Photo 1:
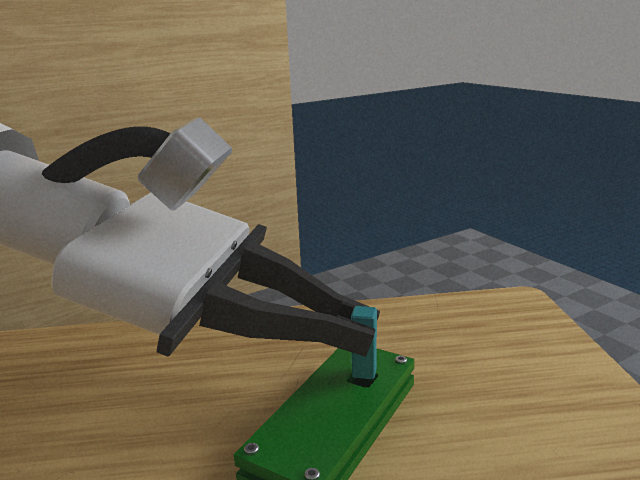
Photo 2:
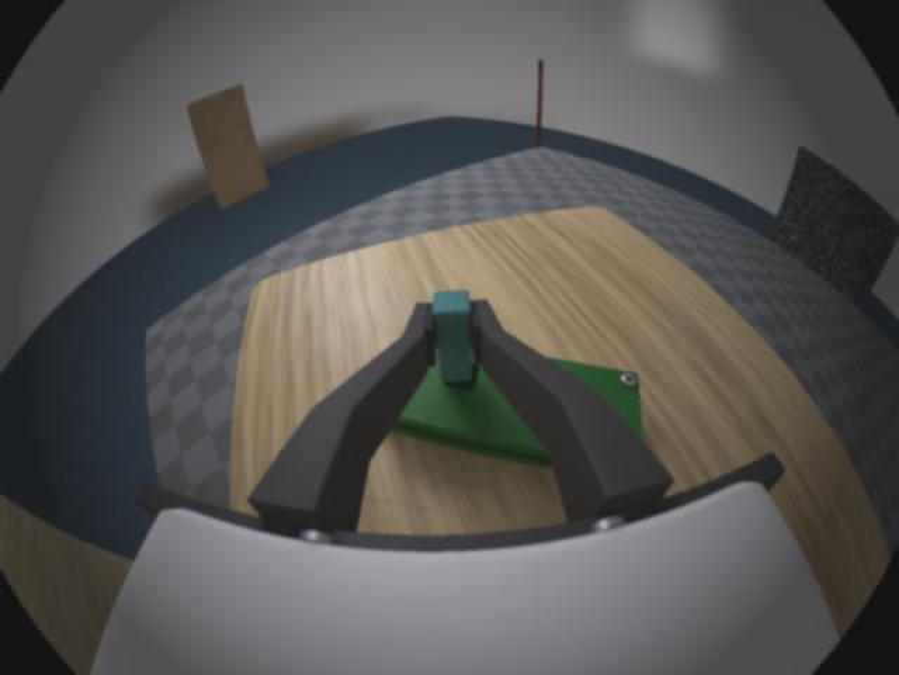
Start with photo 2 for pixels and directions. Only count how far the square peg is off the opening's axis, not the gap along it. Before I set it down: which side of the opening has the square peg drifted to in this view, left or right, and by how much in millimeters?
Left, 2.2 millimeters
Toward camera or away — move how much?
0.8 mm toward the camera.
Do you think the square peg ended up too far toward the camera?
No
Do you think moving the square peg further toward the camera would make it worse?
No
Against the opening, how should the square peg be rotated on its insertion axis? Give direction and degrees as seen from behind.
Clockwise 18°
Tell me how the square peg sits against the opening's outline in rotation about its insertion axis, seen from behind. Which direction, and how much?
Counterclockwise, 18 degrees
